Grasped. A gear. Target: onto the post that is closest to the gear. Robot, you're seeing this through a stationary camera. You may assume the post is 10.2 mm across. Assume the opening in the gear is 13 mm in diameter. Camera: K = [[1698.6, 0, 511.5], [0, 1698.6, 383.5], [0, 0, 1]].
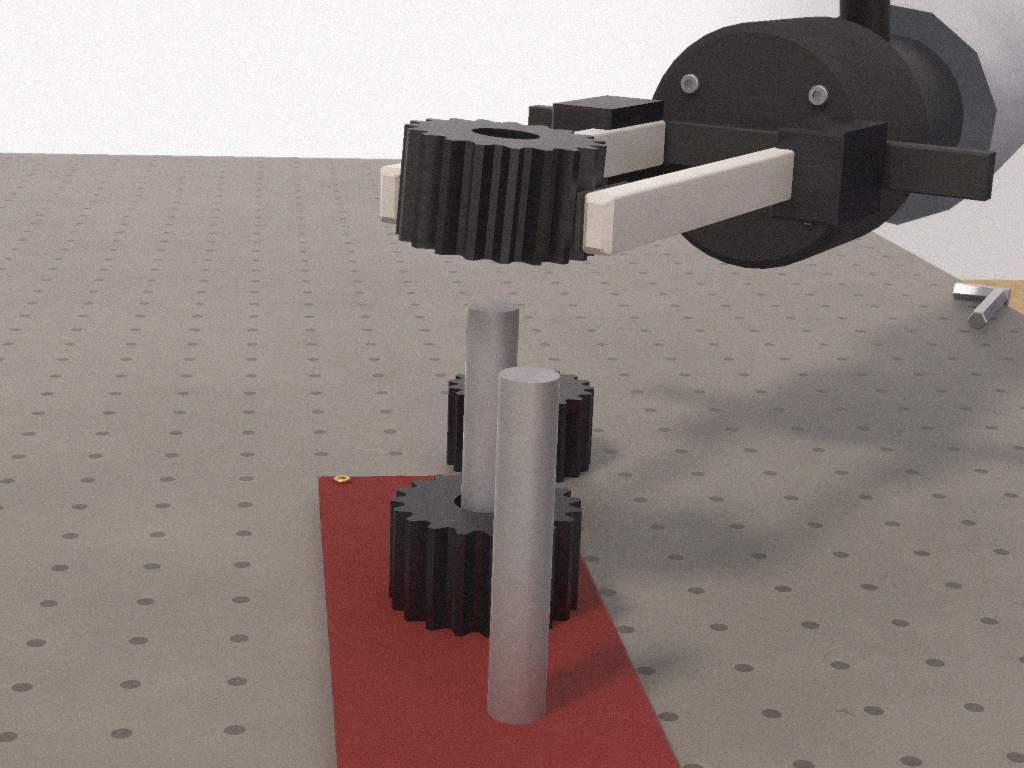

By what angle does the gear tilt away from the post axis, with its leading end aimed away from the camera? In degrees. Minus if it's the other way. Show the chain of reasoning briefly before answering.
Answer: If it were straight, the gear would be seen about 79° from end-on
It's seen about 79° from end-on
Its top leans 79 - 79 = 0°
So: 0
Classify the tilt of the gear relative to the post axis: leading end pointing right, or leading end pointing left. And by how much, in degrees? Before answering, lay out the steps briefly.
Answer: Leading end at (495, 242)
20 mm back along its center line: (505, 138)
If it were straight, that would be at (498, 138)
The difference has a component of 6.6 px right
At about 5.32 px/mm, that's 6.6 / 5.32 = 1.2 mm
Its top leans asin(1.2 / 20) = 3° that way, so its leading end points left
So: left, 3°
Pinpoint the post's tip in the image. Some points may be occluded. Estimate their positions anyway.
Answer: (493, 306)
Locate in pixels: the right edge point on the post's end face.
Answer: (519, 307)
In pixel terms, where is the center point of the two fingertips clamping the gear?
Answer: (487, 210)
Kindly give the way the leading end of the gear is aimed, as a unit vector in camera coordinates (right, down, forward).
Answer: [-0.10, 0.96, 0.27]
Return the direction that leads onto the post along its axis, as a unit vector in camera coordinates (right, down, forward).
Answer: [-0.04, 0.96, 0.27]
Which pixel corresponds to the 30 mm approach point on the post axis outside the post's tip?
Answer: (498, 150)
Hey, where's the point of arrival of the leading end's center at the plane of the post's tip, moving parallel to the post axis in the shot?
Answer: (493, 306)
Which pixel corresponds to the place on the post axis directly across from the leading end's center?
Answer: (495, 242)
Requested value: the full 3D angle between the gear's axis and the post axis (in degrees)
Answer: 4°
